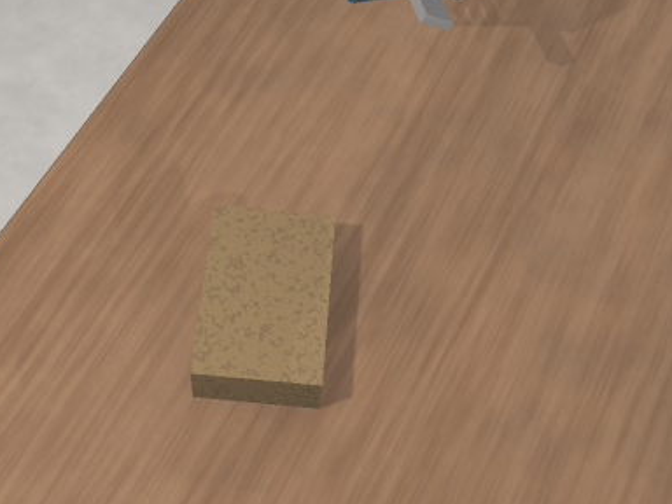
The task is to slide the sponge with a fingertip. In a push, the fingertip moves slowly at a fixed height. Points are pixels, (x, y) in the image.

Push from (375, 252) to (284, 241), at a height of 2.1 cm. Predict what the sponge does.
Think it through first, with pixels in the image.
In the image, it goes mostly left.
The center of mass is at (265, 304). Projected to the push's height, it's at (265, 298).
The push's line passes above the center of mass.
Pushing left, above the center of mass, turns it counterclockwise.
Answer: It slides, and turns counterclockwise by about 20° (seen from above).
